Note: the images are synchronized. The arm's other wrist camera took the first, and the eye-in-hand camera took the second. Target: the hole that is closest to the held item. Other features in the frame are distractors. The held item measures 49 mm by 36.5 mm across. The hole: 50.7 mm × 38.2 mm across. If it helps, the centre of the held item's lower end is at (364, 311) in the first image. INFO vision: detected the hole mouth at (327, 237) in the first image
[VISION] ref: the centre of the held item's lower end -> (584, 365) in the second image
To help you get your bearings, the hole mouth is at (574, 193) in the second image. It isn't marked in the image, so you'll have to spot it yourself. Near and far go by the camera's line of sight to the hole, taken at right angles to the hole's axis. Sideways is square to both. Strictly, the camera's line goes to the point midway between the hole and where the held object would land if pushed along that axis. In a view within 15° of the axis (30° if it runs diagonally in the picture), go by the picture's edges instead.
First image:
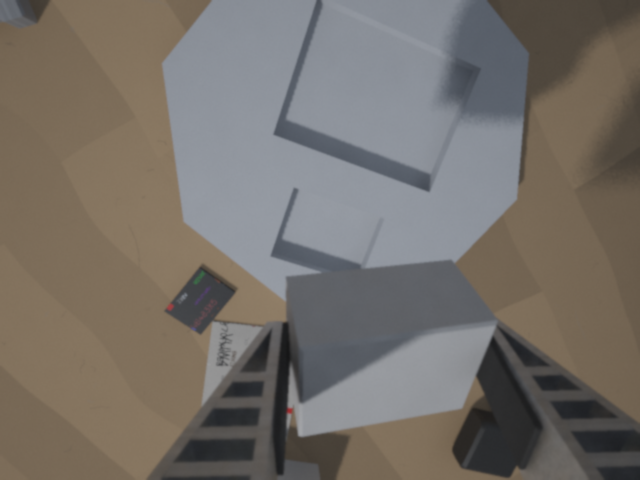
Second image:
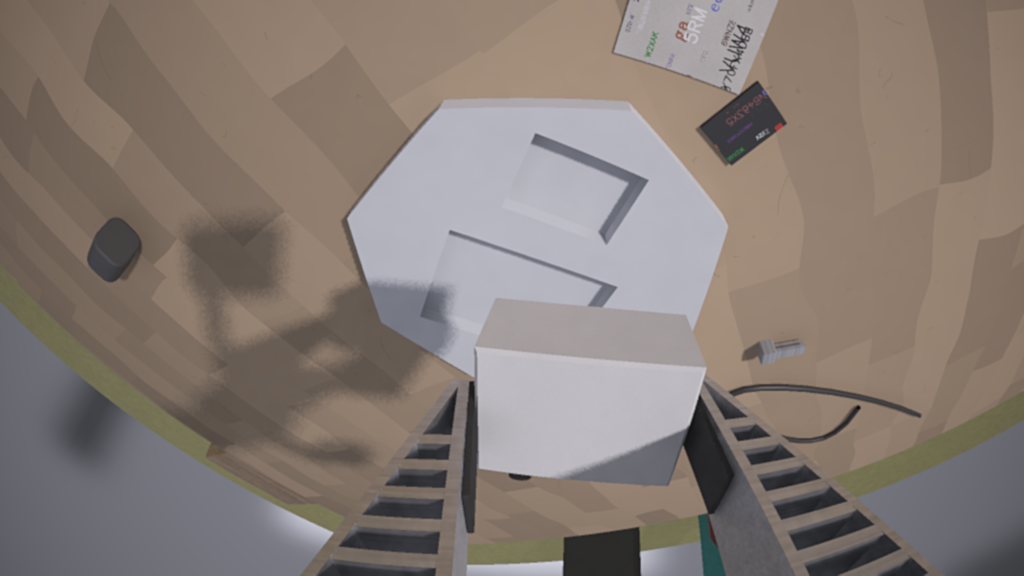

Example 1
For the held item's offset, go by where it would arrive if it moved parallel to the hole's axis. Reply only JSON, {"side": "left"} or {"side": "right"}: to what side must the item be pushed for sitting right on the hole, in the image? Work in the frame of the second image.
{"side": "left"}
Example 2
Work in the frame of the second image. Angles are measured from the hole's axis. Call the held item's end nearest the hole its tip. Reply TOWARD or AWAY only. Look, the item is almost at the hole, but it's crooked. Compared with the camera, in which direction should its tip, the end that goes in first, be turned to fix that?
TOWARD
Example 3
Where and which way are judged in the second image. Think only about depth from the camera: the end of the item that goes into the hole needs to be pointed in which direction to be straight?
Toward the camera
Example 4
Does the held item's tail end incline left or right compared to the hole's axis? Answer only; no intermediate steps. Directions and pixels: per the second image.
left
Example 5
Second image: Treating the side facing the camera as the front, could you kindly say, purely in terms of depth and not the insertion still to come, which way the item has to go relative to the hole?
Toward the back
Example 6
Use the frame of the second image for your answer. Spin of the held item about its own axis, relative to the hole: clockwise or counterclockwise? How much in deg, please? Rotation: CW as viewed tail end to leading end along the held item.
counterclockwise, 21°
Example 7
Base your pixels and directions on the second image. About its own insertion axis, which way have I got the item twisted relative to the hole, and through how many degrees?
Counterclockwise, through 21 degrees.
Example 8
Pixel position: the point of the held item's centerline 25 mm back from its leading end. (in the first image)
(392, 380)
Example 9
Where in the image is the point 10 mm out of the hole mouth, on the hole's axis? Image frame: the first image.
(330, 242)
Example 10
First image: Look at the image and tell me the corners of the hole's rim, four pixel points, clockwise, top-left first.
(293, 187), (384, 218), (358, 283), (270, 256)
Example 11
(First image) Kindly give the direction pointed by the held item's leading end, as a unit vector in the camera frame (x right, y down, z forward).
[-0.20, -0.56, 0.80]
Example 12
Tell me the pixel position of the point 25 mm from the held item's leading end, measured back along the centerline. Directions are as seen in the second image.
(582, 425)
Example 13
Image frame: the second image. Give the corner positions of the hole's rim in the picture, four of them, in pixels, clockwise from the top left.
(535, 132), (649, 180), (606, 245), (501, 207)
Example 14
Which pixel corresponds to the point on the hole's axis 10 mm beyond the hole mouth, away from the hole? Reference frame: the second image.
(575, 206)
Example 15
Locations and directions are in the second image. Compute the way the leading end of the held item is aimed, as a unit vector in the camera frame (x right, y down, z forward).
[0.15, -0.40, 0.90]
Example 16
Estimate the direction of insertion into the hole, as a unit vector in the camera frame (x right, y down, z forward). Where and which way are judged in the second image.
[0.08, -0.70, 0.71]
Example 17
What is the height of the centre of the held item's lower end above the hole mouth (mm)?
88.5 mm
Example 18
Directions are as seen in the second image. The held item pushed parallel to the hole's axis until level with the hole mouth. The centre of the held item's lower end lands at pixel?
(576, 190)
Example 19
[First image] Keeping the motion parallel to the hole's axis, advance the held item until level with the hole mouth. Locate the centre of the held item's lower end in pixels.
(326, 240)
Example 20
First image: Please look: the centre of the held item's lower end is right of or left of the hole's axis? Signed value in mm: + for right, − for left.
-1.2
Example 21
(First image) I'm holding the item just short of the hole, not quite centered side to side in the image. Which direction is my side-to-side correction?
Rightward.
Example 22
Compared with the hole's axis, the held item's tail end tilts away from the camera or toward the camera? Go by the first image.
away
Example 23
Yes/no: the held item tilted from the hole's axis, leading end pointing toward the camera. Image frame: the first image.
yes
